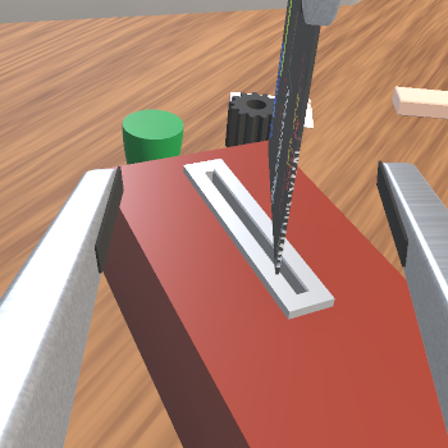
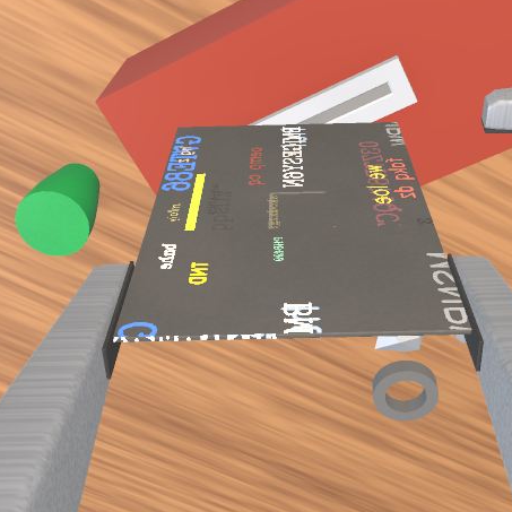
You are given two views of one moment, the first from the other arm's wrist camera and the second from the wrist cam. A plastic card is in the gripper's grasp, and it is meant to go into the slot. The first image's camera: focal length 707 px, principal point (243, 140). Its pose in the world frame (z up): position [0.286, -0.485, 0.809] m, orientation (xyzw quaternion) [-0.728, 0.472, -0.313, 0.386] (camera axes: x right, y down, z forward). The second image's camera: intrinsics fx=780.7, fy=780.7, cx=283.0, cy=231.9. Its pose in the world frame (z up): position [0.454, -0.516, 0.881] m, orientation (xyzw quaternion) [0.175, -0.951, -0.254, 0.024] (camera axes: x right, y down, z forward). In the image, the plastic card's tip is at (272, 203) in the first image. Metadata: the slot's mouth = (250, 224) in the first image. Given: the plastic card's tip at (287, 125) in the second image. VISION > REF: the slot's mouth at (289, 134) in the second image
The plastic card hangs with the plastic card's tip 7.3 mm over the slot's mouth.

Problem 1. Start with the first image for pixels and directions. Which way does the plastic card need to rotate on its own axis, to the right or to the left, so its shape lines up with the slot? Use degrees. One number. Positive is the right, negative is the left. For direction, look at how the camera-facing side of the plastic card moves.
+26
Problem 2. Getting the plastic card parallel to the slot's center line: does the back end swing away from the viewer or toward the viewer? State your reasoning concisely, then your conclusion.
If it were straight, the plastic card would be seen about 55° from end-on
It's seen about 52° from end-on
Its back end leans 55 - 52 = 3° toward the viewer, so its tip points away from the viewer
So: away
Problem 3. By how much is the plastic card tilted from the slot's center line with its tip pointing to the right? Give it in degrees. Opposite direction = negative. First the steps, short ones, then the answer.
Tip at (272, 203)
50 mm back along its center line: (298, 30)
If it were straight, that would be at (297, 26)
The difference has a component of 1.9 px to the right
At about 4.39 px/mm, that's 1.9 / 4.39 = 0.4 mm
Its back end leans asin(0.4 / 50) = 0° that way
So: 0
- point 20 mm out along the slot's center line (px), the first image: (257, 161)
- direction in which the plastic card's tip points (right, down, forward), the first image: [-0.10, 0.83, 0.55]
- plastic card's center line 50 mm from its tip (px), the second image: (289, 222)
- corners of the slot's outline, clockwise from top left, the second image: (193, 172), (387, 83), (392, 93), (198, 181)
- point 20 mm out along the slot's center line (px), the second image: (286, 166)
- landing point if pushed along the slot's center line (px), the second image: (288, 115)
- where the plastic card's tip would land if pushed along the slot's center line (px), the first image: (269, 225)
